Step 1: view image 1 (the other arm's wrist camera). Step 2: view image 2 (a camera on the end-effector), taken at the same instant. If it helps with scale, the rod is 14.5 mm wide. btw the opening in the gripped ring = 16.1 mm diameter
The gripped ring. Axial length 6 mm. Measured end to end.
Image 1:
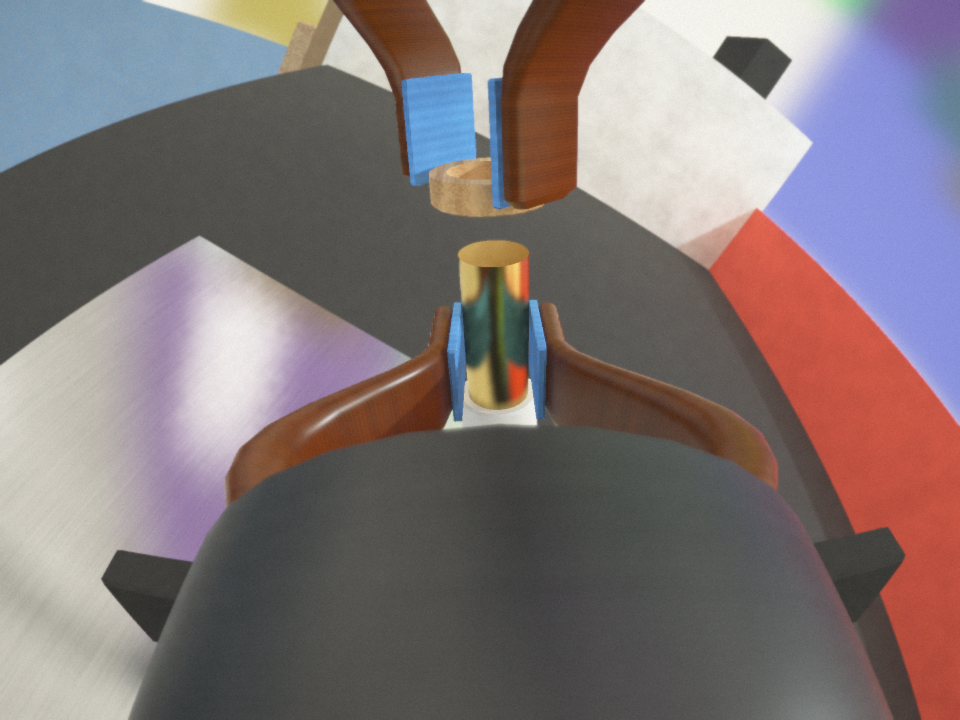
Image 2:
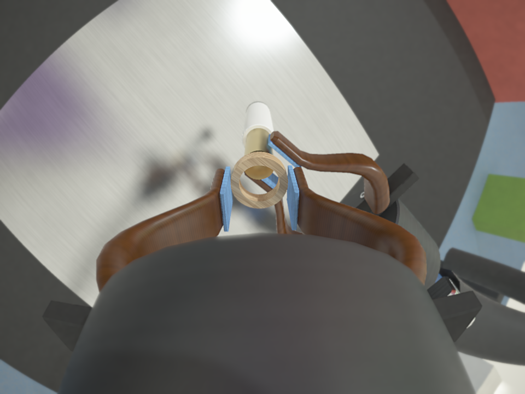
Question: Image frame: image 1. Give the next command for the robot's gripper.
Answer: It's lined up and straight, so guide it straight on.
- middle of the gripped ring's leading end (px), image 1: (489, 198)
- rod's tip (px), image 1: (493, 252)
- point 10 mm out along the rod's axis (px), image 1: (491, 206)
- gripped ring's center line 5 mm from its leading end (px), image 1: (488, 174)
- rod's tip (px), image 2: (259, 165)
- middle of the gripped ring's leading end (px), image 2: (259, 177)
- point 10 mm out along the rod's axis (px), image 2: (259, 174)
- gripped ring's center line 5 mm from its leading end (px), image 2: (259, 182)
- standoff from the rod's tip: 11.6 mm
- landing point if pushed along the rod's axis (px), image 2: (258, 166)
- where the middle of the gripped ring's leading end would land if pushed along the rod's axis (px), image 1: (492, 253)
